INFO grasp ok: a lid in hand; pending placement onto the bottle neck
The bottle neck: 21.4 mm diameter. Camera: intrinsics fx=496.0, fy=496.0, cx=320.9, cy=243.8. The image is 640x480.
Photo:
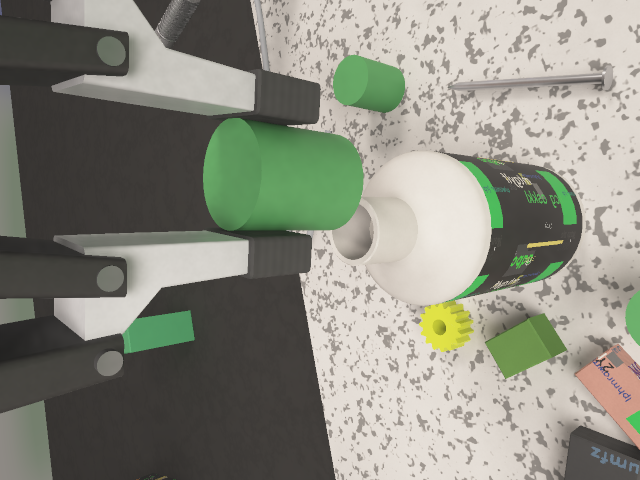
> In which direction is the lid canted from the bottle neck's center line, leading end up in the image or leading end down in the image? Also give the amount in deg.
1° down

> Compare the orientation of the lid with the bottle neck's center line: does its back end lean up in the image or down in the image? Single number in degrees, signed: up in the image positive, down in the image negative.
+1

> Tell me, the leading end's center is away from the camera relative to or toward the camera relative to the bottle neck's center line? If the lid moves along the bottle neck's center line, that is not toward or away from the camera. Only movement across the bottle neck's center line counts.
toward

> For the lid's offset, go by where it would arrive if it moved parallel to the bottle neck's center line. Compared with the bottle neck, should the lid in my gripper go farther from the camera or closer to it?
It should go farther from the camera.

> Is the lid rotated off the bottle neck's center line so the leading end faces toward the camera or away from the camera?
toward

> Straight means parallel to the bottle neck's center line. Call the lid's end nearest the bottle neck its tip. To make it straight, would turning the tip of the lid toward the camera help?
No

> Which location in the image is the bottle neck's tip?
(352, 231)

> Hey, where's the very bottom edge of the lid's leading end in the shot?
(328, 230)

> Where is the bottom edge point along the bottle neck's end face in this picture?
(351, 264)

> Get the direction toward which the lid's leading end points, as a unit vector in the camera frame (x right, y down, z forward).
[0.75, -0.02, 0.66]

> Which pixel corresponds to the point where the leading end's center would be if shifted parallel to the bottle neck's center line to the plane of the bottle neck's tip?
(369, 184)

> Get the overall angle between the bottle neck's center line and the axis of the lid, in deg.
2
